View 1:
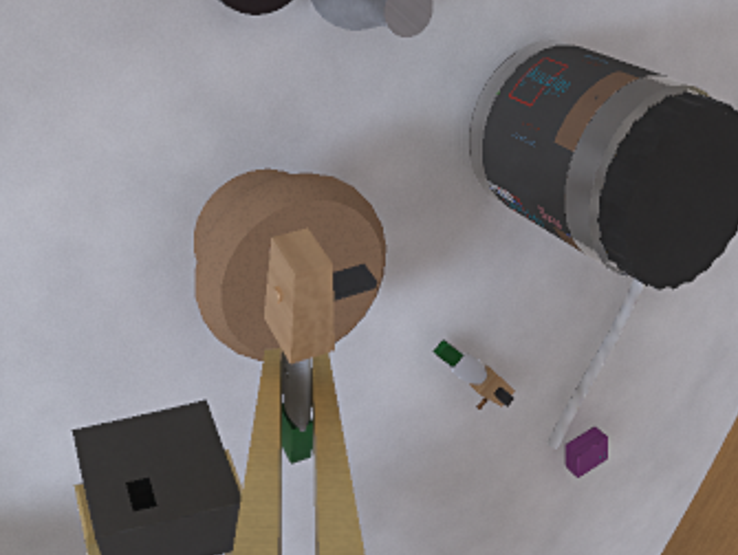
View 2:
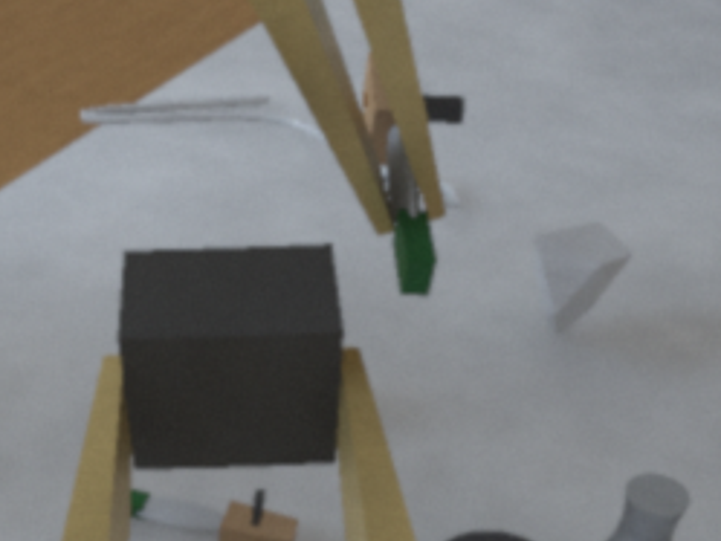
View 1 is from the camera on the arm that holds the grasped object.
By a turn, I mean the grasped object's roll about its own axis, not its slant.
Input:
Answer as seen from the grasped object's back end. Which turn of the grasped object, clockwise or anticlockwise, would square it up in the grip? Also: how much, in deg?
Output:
23° clockwise

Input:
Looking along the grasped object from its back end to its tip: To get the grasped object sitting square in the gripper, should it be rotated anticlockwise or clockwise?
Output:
clockwise

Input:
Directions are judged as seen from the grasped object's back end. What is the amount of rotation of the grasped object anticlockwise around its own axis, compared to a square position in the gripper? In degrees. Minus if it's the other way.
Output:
23

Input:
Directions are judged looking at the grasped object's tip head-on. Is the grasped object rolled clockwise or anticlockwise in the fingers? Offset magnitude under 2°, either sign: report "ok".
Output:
clockwise
